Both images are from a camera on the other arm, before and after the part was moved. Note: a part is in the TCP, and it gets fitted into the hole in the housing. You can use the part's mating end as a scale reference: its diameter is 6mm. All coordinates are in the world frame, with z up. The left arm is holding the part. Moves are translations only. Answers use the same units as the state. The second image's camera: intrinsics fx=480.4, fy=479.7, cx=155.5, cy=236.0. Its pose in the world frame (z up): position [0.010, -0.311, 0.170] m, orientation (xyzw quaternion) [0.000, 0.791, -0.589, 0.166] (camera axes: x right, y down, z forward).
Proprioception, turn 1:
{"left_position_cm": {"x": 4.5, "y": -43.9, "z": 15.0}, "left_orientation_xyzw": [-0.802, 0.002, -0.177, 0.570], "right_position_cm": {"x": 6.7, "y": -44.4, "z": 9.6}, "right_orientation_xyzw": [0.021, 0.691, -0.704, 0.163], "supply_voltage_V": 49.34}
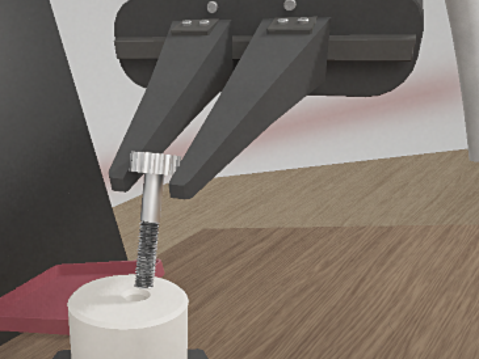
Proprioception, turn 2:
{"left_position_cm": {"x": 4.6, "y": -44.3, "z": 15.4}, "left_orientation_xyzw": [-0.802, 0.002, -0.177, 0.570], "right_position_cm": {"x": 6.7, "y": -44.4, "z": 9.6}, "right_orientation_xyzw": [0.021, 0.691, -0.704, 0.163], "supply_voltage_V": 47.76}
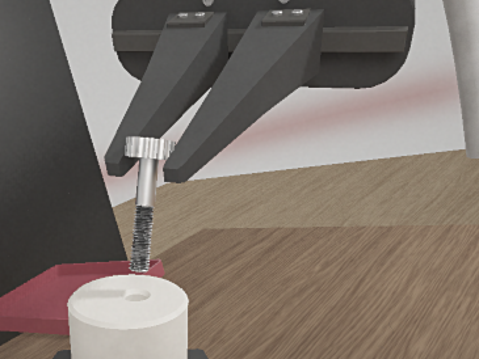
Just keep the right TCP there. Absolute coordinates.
{"x": 6.7, "y": -44.4, "z": 9.6}
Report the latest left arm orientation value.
[-0.802, 0.002, -0.177, 0.570]
